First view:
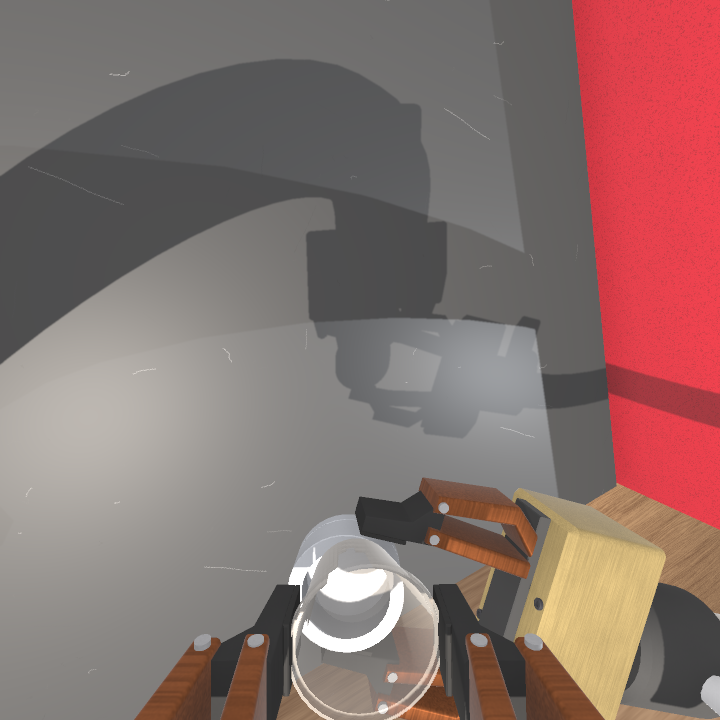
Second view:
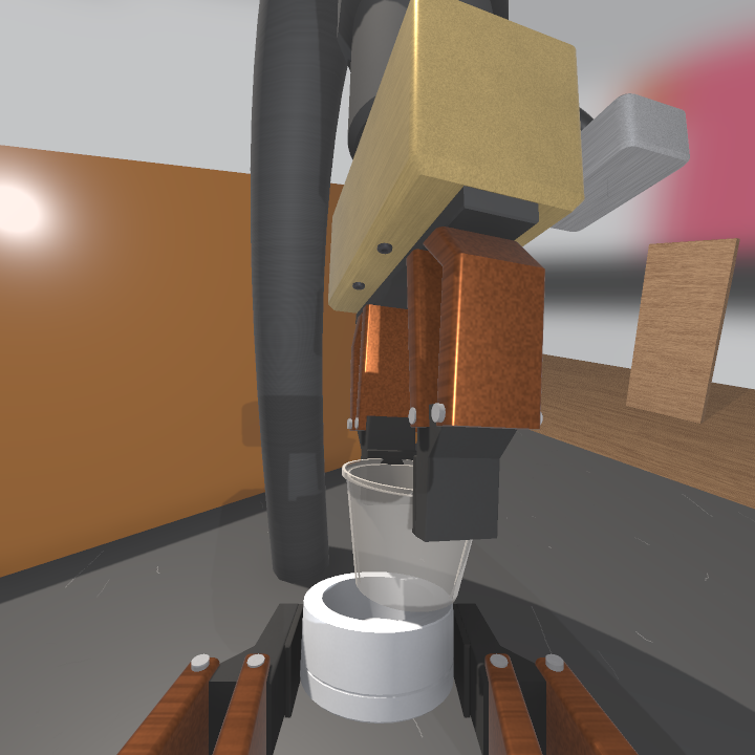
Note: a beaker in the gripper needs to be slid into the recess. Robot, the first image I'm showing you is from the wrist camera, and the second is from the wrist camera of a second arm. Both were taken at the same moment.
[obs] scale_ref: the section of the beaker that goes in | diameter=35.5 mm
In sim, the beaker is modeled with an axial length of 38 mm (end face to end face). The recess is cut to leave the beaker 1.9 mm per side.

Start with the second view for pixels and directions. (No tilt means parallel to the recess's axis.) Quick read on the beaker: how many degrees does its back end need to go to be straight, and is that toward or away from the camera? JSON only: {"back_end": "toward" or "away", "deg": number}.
{"back_end": "away", "deg": 6.7}
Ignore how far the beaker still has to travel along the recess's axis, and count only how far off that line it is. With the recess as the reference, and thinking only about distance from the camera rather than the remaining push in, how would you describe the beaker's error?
Closer to the camera than the target
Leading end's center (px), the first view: (354, 580)
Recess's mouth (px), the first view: (345, 594)
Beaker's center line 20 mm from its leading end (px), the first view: (360, 609)
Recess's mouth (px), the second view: (378, 595)
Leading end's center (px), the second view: (405, 583)
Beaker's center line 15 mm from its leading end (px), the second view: (409, 539)
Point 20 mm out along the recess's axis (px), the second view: (379, 536)
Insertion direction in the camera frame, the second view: [-0.02, 0.99, -0.15]
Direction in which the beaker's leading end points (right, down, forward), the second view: [-0.09, 1.00, -0.03]
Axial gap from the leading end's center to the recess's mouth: 4.9 mm
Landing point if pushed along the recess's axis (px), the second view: (405, 598)
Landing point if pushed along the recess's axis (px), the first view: (355, 574)
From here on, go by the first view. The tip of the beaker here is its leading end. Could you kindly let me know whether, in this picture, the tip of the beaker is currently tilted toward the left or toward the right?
The tip is tilted toward the left.
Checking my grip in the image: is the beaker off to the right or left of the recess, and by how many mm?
Right, 3.5 mm
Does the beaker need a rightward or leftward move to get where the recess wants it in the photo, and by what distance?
Leftward, 3.5 mm
